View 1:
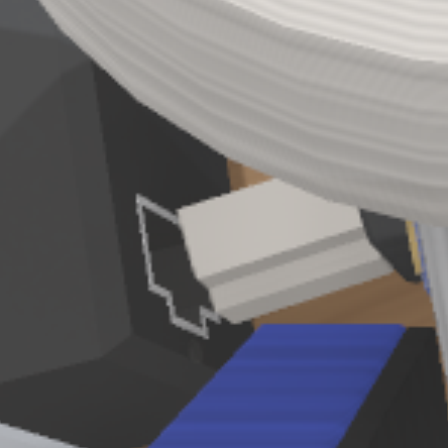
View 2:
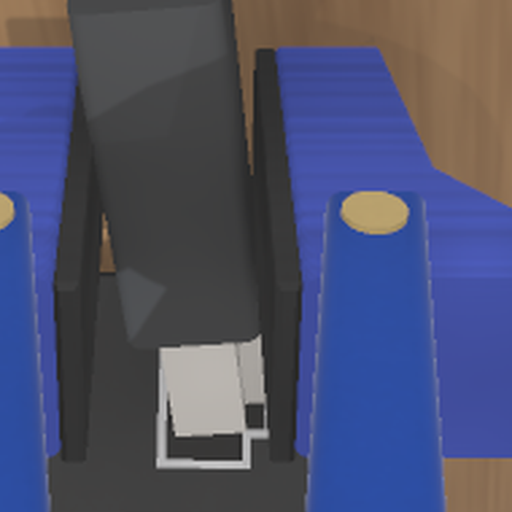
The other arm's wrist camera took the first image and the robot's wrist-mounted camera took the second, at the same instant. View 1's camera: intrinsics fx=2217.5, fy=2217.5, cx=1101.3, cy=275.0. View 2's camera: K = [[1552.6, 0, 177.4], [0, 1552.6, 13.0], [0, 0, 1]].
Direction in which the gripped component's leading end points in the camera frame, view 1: [-0.94, 0.32, -0.15]
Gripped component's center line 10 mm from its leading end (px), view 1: [317, 226]
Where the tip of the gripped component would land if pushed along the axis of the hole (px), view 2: [210, 398]
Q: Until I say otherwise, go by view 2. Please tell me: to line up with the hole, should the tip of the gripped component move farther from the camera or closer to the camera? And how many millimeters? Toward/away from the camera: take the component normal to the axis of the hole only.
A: 0.5 mm closer
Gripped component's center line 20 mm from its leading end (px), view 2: [189, 240]
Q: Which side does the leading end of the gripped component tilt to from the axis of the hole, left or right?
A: Right
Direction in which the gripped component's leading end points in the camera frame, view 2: [0.11, 0.79, 0.61]
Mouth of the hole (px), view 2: [204, 403]
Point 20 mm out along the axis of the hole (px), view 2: [207, 280]
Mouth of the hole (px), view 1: [179, 260]
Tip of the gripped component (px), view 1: [206, 261]
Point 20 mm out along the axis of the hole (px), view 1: [398, 205]
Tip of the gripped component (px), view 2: [210, 386]
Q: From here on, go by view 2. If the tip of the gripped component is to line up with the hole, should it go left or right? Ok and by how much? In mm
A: 0.6 mm left
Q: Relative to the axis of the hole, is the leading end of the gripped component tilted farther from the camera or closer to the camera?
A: Closer
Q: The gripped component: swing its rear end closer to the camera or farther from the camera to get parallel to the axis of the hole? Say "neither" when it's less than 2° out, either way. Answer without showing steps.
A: Closer
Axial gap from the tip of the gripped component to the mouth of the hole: 2.2 mm
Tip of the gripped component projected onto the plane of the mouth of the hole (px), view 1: [182, 267]
